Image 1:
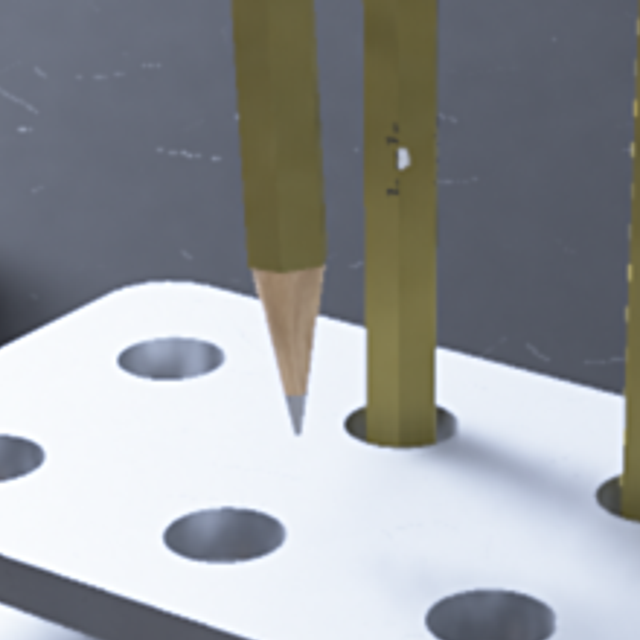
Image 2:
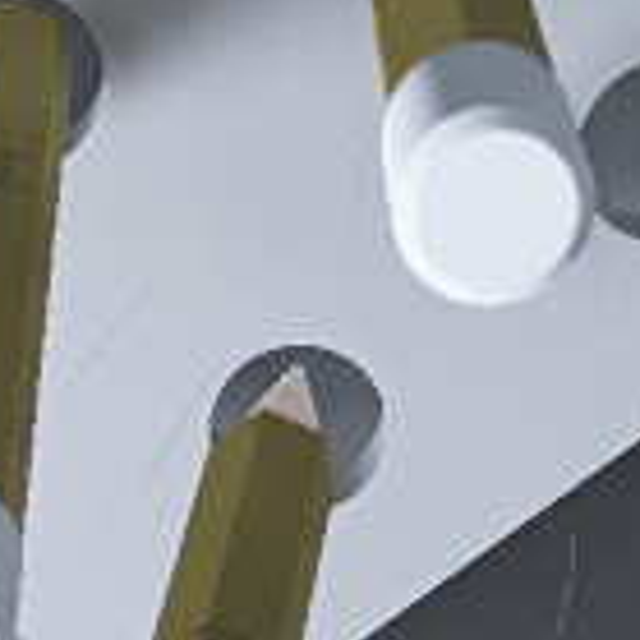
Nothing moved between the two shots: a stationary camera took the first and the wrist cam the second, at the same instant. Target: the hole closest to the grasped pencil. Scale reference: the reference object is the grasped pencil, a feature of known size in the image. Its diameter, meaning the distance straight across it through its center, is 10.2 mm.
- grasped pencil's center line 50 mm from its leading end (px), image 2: (232, 628)
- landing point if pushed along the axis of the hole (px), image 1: (299, 522)

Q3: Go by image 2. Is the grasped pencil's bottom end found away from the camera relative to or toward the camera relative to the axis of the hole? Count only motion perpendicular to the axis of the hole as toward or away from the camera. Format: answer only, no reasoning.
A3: toward

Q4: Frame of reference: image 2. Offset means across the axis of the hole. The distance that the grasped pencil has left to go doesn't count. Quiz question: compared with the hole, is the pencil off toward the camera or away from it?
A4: Toward it
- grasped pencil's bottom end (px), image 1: (297, 434)
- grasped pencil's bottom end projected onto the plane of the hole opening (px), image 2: (293, 322)
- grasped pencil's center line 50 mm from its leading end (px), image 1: (273, 19)
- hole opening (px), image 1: (224, 534)
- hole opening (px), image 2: (298, 431)
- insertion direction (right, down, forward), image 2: [0.02, -0.53, 0.85]
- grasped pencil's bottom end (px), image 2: (297, 371)
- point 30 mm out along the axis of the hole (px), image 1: (217, 304)
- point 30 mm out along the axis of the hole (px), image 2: (308, 570)

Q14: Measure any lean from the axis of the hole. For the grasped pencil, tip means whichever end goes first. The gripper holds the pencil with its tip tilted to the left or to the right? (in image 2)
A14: The tip is tilted to the right.
